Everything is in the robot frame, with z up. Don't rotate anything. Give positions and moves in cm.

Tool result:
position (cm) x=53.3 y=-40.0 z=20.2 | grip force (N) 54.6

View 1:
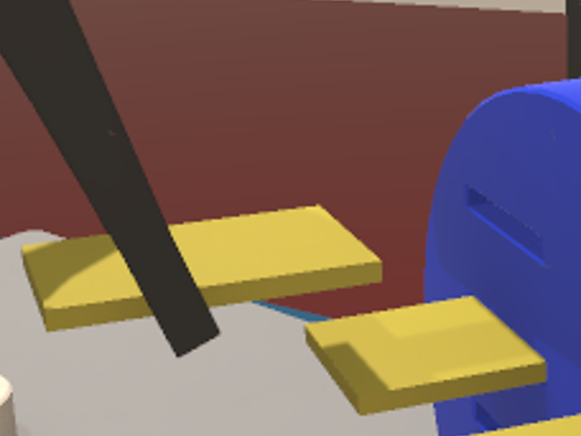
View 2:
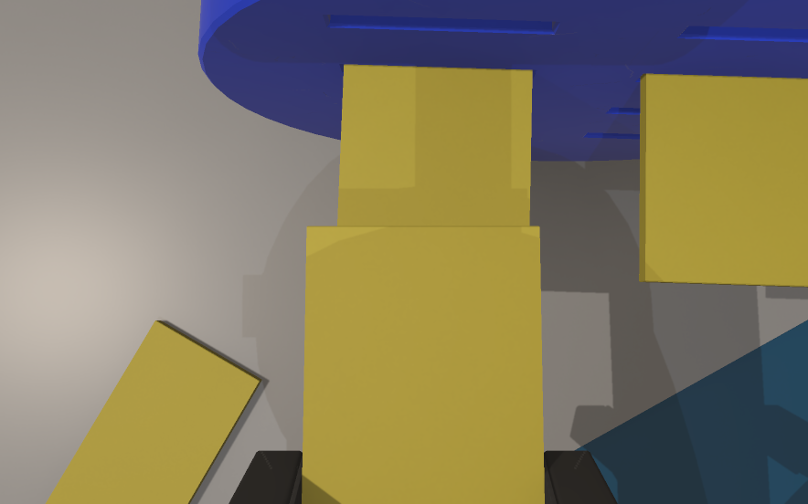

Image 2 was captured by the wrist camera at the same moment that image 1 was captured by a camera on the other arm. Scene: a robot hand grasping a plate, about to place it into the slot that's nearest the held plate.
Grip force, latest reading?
54.6 N
